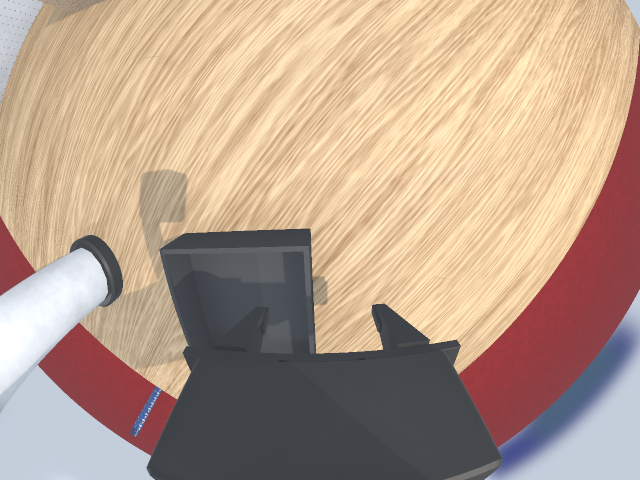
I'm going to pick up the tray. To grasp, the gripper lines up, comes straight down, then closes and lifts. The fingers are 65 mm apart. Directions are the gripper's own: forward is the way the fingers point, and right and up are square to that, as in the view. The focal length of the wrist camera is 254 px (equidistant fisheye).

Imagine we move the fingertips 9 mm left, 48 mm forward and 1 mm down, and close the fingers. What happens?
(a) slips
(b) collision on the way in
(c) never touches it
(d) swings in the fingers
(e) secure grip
e
